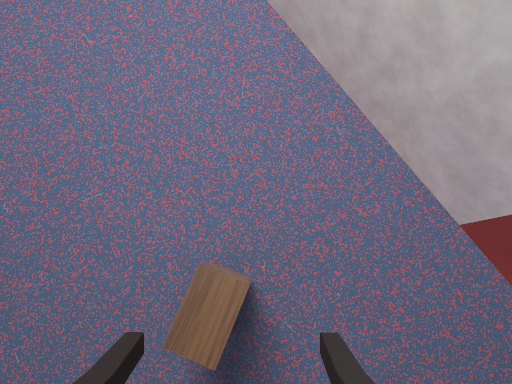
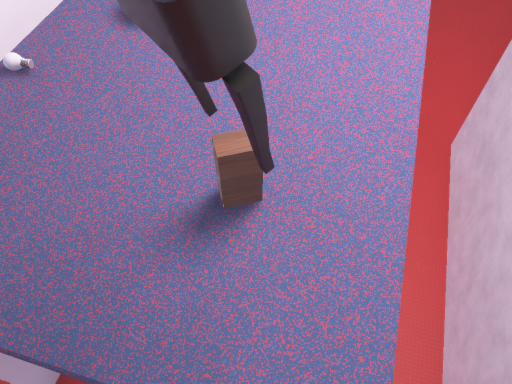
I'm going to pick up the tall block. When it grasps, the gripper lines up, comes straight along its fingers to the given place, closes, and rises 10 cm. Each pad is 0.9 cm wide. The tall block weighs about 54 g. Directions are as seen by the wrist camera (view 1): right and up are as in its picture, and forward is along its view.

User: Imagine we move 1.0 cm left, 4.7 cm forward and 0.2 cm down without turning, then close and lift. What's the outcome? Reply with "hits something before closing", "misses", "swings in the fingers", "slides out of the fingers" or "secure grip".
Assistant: secure grip
